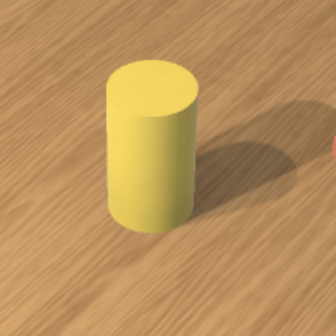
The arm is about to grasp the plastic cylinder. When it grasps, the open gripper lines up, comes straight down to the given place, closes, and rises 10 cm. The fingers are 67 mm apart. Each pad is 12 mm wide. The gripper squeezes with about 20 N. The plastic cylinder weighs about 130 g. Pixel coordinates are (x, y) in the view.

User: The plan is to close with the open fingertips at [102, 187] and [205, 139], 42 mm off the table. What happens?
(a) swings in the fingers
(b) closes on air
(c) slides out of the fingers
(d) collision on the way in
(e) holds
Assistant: e
